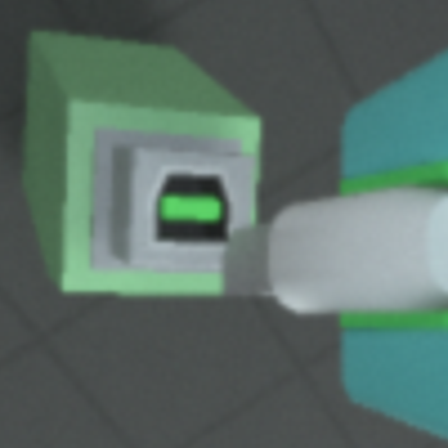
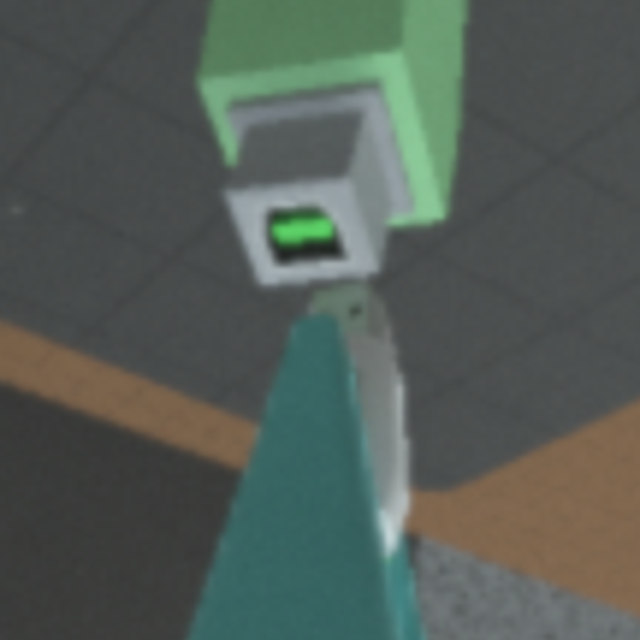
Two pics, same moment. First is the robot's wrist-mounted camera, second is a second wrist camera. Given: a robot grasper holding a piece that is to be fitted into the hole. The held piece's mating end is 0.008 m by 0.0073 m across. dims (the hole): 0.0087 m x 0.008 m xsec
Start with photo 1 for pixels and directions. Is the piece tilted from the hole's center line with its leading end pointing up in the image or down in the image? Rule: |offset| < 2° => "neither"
Down
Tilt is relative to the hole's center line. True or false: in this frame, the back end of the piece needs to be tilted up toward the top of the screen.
False
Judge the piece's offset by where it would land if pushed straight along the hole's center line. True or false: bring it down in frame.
False
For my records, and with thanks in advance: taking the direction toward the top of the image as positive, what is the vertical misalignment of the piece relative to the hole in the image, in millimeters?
-4 mm
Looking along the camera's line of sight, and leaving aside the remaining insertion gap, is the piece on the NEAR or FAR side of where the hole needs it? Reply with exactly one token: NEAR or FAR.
FAR
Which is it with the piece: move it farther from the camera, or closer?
Move it closer to the camera, 6 mm.
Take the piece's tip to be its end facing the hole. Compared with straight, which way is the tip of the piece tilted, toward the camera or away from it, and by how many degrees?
Toward the camera, 9°
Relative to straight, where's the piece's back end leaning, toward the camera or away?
It's leaning away from the camera.
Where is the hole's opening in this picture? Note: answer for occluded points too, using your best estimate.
[193, 208]
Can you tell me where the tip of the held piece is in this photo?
[254, 263]
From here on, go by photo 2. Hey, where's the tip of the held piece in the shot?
[348, 314]
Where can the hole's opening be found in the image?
[301, 235]
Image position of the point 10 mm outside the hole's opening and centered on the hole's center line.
[285, 294]
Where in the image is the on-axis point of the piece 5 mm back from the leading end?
[348, 339]
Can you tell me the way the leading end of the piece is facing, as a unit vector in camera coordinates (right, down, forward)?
[0.00, -0.59, 0.81]
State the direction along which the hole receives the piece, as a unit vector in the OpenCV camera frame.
[0.15, -0.72, 0.68]
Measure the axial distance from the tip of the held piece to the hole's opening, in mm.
8 mm
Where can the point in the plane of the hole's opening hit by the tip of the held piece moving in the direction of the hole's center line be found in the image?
[358, 267]
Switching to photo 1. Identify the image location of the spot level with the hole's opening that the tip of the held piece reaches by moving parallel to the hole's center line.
[234, 256]
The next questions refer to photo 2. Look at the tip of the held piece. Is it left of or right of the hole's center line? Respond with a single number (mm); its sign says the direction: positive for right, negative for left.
7
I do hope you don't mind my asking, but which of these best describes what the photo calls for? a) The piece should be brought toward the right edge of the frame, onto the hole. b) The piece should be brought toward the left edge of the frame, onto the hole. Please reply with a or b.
b
